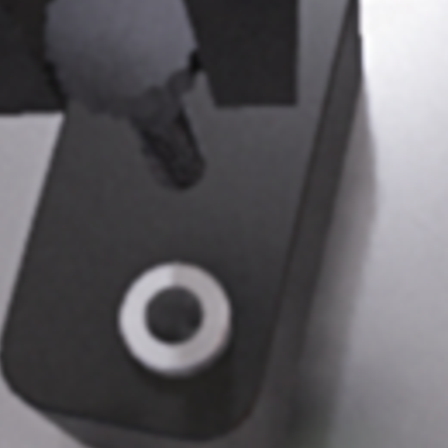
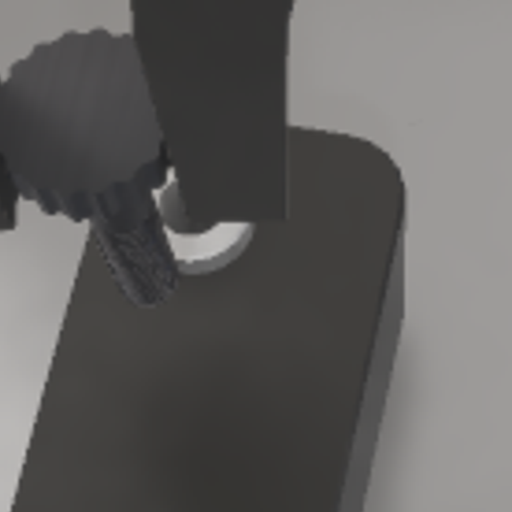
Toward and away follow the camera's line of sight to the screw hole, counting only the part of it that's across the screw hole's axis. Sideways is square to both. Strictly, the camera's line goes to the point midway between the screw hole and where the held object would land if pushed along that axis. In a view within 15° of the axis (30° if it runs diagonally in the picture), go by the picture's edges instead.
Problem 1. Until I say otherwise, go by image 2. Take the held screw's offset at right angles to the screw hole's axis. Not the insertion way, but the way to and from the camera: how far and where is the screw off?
12.0 mm too close to the camera
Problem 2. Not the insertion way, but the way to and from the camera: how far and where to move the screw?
12.0 mm farther from the camera
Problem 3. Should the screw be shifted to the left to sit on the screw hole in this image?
No
